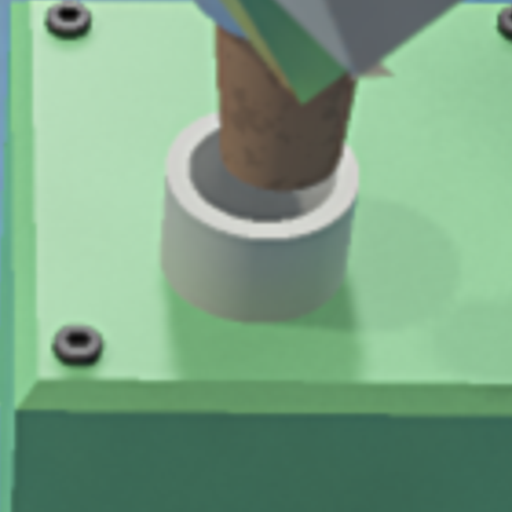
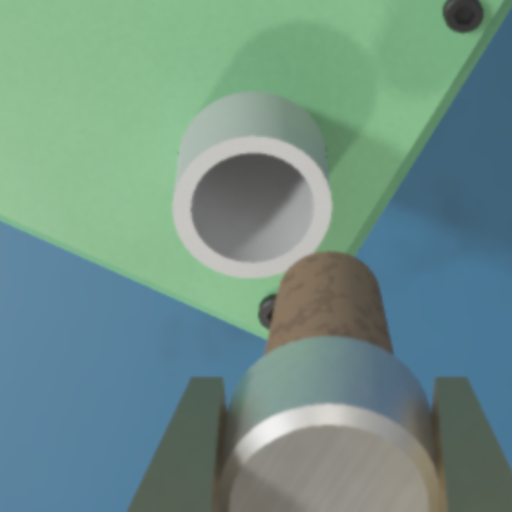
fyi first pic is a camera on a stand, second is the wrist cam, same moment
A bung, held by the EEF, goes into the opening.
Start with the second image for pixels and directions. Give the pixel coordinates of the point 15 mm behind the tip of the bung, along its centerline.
(329,397)
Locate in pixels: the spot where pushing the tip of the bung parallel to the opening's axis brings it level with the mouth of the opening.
(323,239)
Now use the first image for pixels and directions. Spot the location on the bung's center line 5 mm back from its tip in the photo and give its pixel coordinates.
(284,105)
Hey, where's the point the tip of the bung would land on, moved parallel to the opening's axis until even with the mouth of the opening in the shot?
(271,239)
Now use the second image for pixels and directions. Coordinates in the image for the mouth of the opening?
(252,208)
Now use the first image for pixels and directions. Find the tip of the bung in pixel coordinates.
(281,151)
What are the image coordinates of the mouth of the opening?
(262,170)
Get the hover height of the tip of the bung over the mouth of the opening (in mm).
10
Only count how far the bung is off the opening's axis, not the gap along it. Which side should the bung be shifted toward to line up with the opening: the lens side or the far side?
the far side
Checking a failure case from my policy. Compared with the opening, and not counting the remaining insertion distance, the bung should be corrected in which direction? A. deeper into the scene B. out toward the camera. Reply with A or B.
A
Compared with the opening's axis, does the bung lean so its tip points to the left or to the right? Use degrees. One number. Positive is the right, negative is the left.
+2
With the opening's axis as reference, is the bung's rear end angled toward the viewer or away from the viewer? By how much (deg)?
2 degrees away
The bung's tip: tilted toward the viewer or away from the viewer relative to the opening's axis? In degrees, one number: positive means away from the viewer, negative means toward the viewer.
-2
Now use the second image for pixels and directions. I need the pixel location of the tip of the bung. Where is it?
(329,296)
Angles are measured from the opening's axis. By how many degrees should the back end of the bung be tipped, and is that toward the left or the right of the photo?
3°, toward the right.
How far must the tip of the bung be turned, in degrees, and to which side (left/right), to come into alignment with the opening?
3 degrees, left
